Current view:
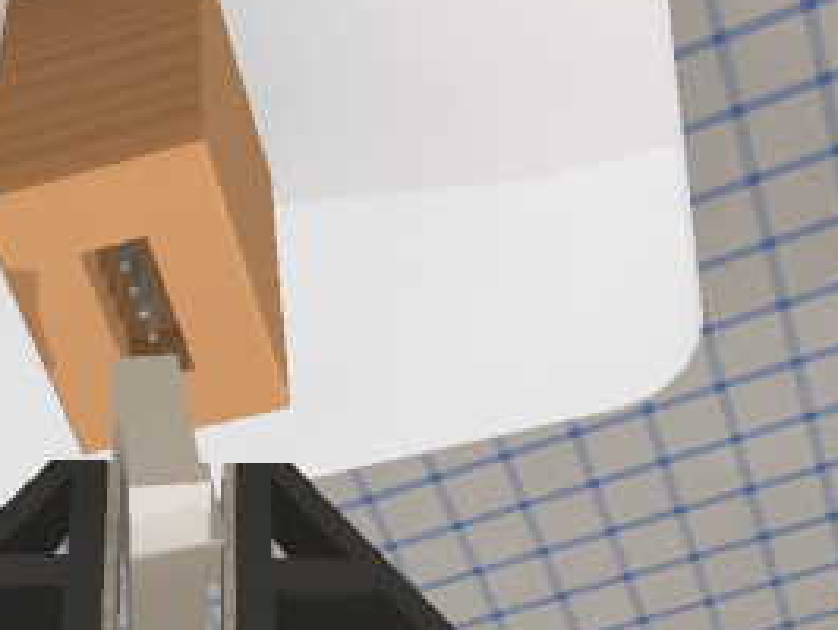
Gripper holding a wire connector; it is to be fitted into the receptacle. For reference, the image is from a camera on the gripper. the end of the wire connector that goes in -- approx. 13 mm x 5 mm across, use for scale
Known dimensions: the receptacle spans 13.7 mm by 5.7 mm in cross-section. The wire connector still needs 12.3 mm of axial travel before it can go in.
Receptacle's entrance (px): (138, 312)
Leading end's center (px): (143, 424)
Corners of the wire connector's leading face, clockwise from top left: (110, 355), (176, 352), (174, 487), (112, 492)
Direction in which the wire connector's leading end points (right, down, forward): [-0.12, -0.62, 0.77]
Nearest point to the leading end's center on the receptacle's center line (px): (135, 404)
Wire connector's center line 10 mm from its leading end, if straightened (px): (141, 509)
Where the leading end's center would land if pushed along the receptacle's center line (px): (145, 332)
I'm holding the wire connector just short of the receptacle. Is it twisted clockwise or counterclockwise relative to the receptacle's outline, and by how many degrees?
Clockwise, 17.7 degrees.
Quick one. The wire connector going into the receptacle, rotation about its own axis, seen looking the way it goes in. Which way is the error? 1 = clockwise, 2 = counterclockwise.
1
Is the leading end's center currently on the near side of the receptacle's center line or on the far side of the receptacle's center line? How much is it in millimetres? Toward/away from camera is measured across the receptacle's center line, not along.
Far side, 1.9 mm
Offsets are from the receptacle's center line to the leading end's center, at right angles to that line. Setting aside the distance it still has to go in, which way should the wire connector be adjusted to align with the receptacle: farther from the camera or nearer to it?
Nearer
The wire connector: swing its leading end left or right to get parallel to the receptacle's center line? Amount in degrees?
Right, 7.0°
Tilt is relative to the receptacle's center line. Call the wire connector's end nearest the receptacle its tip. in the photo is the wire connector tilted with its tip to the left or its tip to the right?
left
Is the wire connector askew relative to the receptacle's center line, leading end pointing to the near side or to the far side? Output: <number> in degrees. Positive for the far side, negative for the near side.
3.1
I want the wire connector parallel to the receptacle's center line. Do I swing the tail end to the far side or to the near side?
Far side
